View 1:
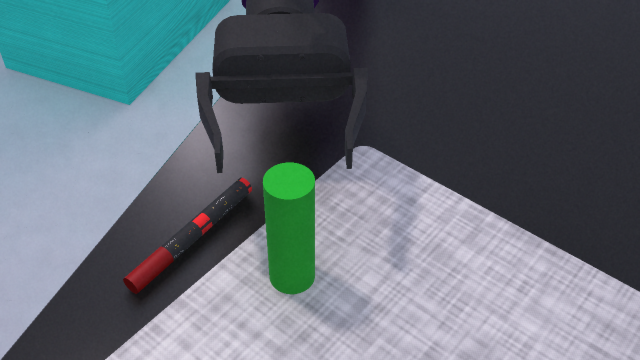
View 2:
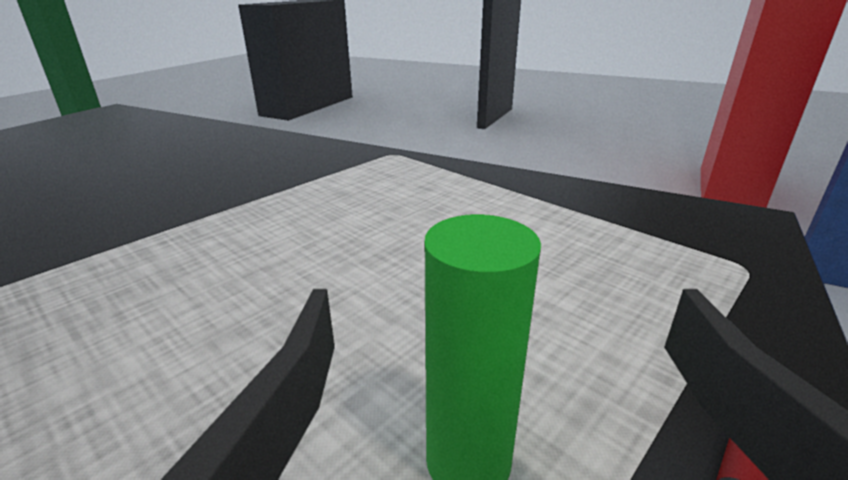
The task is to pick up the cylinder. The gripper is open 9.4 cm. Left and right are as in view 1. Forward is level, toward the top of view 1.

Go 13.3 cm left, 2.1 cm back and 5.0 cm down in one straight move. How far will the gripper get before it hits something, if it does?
All the way
